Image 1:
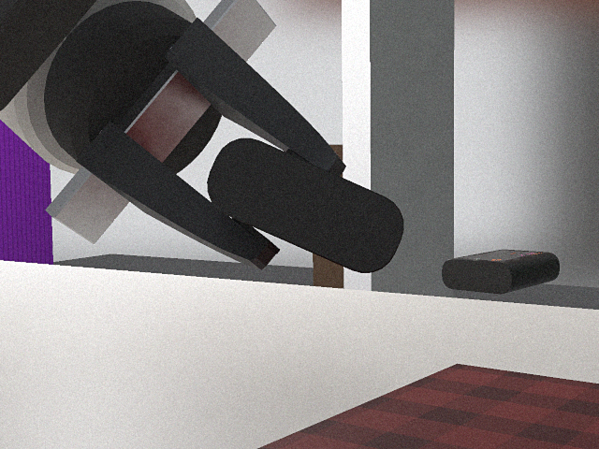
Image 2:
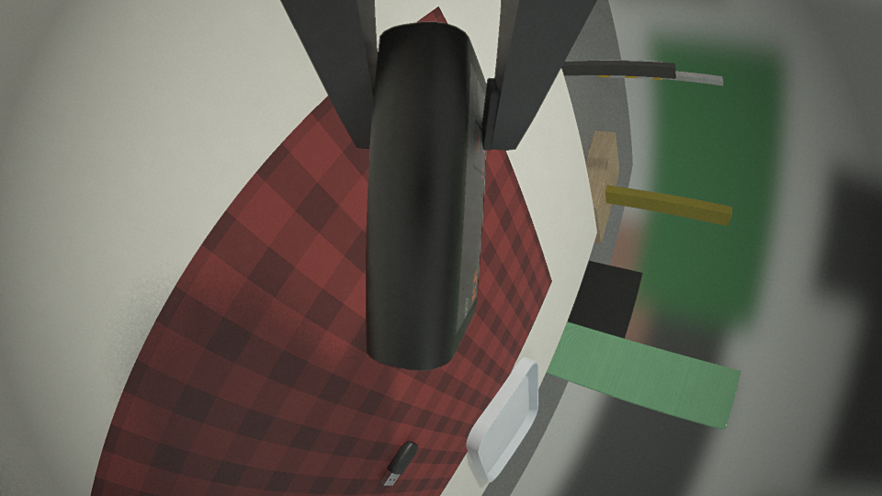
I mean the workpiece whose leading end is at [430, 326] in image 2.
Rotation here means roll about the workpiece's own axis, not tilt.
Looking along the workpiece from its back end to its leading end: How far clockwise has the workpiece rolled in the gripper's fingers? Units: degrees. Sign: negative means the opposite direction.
16
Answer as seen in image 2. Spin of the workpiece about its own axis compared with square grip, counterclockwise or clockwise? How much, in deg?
16° clockwise
